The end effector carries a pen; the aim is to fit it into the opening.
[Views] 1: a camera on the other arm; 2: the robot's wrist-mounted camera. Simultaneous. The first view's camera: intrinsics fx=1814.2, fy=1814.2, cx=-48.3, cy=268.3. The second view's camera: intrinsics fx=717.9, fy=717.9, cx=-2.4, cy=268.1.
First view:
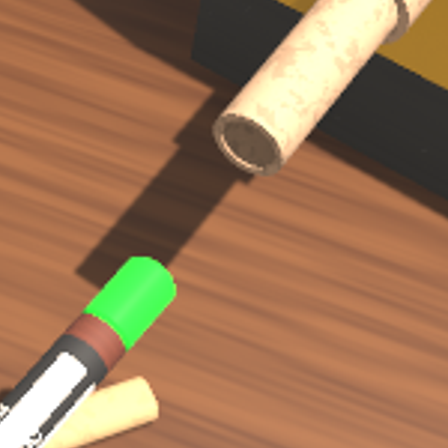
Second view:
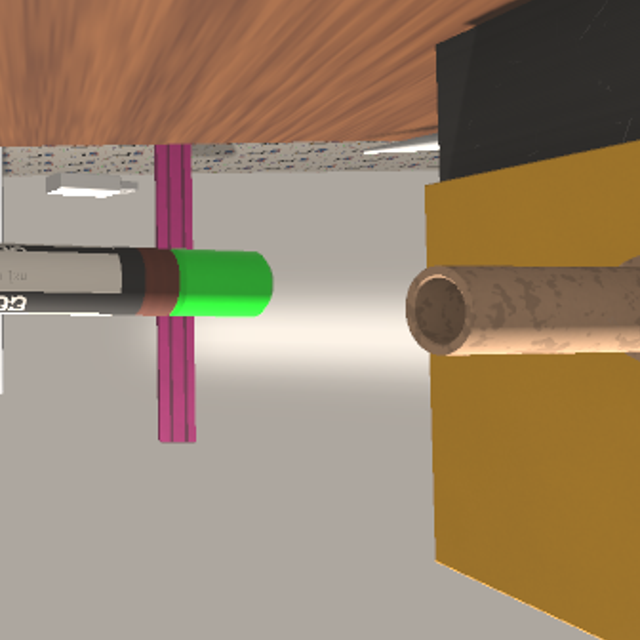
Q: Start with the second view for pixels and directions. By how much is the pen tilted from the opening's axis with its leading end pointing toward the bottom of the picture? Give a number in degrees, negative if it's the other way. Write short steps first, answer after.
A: Leading end at (258, 284)
30 mm back along its center line: (45, 279)
If it were straight, that would be at (43, 284)
The difference has a component of 4.8 px toward the top of the picture
At about 7.79 px/mm, that's 4.8 / 7.79 = 0.6 mm
Its tail end leans asin(0.6 / 30) = 1° that way, so its leading end points toward the bottom of the picture
=> 1
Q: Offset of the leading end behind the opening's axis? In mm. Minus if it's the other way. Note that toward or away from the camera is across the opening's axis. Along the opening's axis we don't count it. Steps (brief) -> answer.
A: The second view: leading end at (258, 284), opening at (437, 310)
The first view: leading end at (155, 274), opening at (247, 145)
Let g be the gap along the axis, d the offset away from the second view's camera, and s the offset downward in the second view
s ≈ -3.7 mm
In the second view it looks 20.6 mm out along the axis: 0.76 g + 0.65 d + 0.01 s = 20.6
In the first view it looks 1.6 mm across the axis (right is positive): 0.96 d - 0.27 s = 1.6
Solving: g = 26.6 mm, d = 0.6 mm
=> 0.6
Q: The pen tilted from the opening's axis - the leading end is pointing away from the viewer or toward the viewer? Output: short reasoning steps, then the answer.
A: If it were straight, the pen would be seen about 61° from end-on
It's seen about 58° from end-on
Its tail end leans 61 - 58 = 3° toward the viewer, so its leading end points away from the viewer
=> Away
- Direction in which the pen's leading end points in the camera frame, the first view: [0.63, -0.66, 0.41]
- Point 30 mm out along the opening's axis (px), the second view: (238, 311)
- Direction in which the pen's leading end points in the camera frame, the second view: [0.98, 0.03, 0.20]
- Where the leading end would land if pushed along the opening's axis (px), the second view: (433, 284)
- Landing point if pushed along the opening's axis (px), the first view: (247, 161)
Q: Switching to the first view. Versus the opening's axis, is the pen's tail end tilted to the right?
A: No
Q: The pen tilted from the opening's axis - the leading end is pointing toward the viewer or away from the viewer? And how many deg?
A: 2° toward
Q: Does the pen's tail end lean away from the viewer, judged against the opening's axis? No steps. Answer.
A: Yes
